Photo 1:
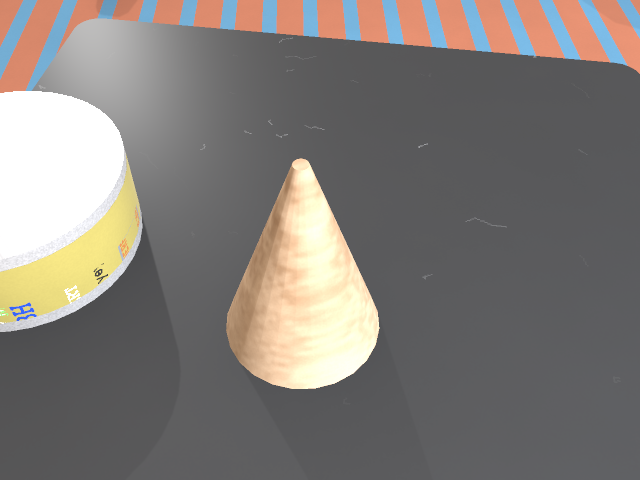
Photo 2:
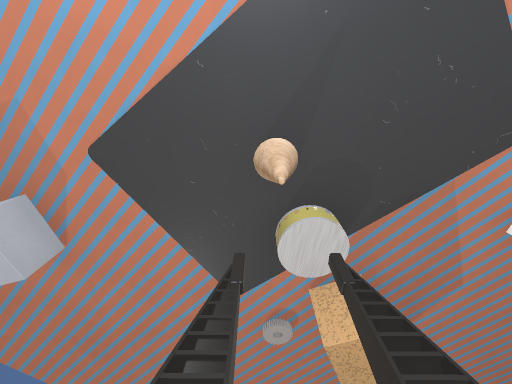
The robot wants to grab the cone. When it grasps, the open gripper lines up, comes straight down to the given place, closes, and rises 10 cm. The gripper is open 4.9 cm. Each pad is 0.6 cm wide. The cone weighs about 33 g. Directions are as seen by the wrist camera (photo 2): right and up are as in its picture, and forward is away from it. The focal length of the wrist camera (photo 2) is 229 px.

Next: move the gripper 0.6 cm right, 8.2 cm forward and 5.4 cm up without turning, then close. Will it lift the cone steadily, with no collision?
Yes

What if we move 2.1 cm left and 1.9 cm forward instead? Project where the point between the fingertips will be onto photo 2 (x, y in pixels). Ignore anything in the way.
(252, 250)

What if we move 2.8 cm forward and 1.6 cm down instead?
(281, 269)

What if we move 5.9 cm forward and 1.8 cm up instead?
(277, 216)
